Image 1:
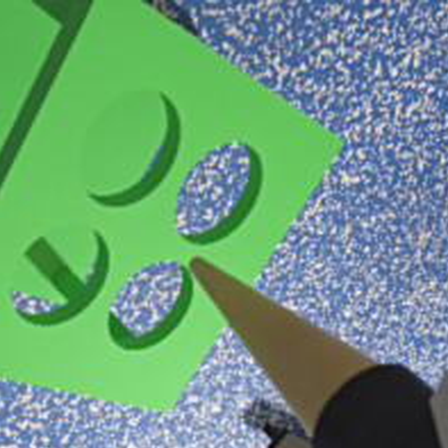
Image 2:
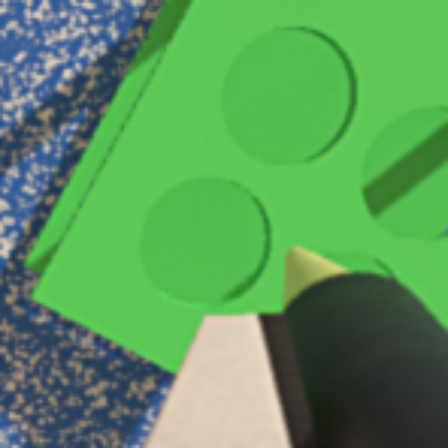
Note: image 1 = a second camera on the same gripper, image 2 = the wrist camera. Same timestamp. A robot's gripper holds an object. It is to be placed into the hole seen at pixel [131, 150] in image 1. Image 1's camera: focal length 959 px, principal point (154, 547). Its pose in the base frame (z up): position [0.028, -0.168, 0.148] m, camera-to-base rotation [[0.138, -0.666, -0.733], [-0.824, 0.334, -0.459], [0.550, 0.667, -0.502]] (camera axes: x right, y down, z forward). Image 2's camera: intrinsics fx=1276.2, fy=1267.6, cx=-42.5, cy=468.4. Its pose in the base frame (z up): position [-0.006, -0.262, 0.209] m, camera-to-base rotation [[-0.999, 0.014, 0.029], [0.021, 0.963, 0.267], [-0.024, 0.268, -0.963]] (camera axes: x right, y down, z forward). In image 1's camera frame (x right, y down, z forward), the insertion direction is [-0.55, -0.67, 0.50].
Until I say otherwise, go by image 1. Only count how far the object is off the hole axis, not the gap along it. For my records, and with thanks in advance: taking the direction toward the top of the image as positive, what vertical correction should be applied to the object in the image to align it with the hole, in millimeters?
+5.7 mm
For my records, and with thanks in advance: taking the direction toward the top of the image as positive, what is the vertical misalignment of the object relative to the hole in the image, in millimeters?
-5.7 mm
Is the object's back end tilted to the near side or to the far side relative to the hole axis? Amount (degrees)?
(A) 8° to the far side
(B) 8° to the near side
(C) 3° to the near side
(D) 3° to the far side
B
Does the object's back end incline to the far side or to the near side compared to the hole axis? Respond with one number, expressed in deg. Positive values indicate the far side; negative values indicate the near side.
-8
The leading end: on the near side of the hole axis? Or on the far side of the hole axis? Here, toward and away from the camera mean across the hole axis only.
far side
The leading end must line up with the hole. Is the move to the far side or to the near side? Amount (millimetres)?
4.8 mm to the near side
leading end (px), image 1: (195, 264)
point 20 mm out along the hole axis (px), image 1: (213, 221)
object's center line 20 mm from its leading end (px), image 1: (275, 336)
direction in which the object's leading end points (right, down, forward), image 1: [-0.47, -0.63, 0.62]
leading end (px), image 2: (295, 256)
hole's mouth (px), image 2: (205, 243)
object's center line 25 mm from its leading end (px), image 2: (328, 312)
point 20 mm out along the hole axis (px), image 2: (233, 259)
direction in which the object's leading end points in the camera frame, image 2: [0.12, -0.37, 0.92]
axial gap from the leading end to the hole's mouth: 18.1 mm
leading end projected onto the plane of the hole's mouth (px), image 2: (263, 241)
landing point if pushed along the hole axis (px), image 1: (125, 199)
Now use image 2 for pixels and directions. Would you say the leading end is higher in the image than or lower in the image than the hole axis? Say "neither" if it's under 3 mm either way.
neither
